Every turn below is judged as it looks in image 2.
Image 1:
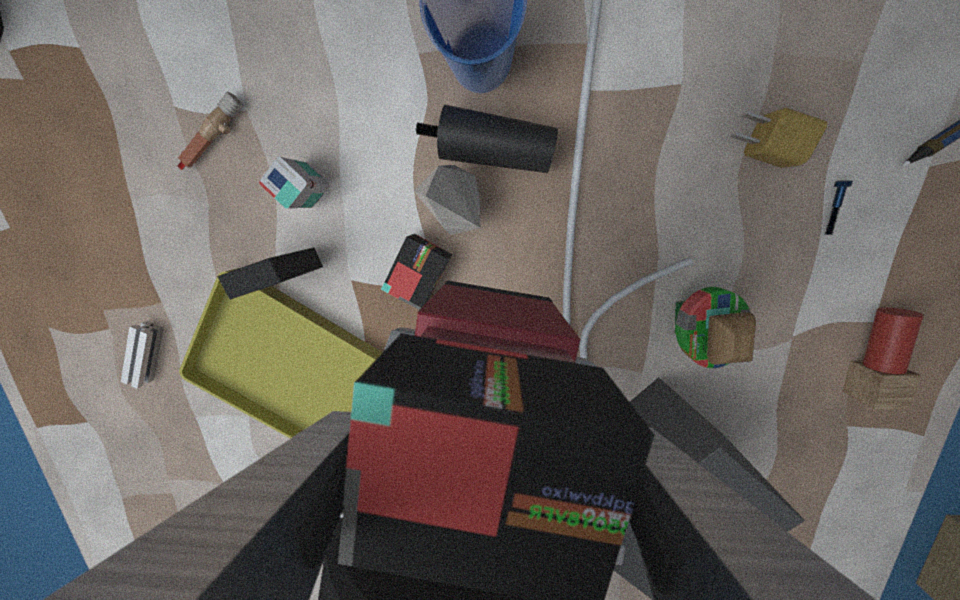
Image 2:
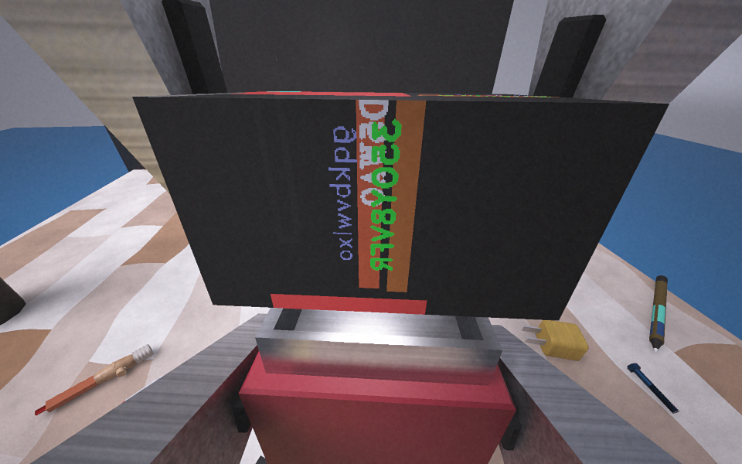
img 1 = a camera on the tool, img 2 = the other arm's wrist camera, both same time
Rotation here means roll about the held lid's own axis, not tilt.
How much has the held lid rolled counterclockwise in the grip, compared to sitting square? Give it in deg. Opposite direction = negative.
-7
